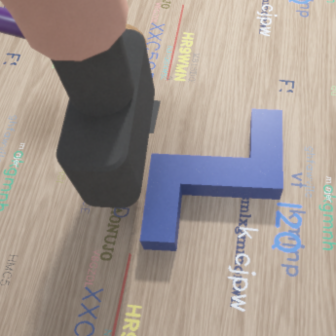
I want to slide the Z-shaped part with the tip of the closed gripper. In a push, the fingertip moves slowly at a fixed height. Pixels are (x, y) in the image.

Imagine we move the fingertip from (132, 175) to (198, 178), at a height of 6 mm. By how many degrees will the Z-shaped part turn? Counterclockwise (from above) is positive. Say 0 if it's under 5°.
0
